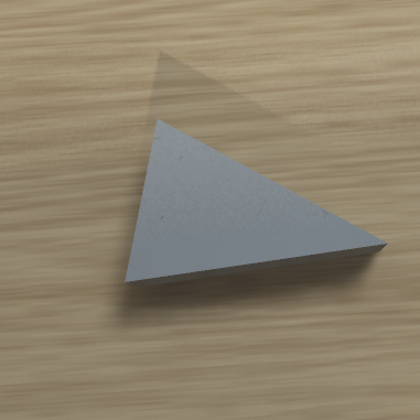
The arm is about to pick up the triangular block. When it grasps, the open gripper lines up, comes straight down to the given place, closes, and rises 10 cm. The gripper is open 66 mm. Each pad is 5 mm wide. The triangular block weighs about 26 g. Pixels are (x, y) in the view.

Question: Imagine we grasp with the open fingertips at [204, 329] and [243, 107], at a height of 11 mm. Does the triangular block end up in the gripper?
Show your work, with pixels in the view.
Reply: Way in: clear.
The fingers overlap it by 6 mm from their tips.
Width at the pads: 32 mm
Once gripped, the pads press on it about 20° from head-on.
Weight: about 26 g
Center of mass: [226, 219], 1 mm horizontally from the middle of where it's gripped
The pads can hold that.
Answer: Yes
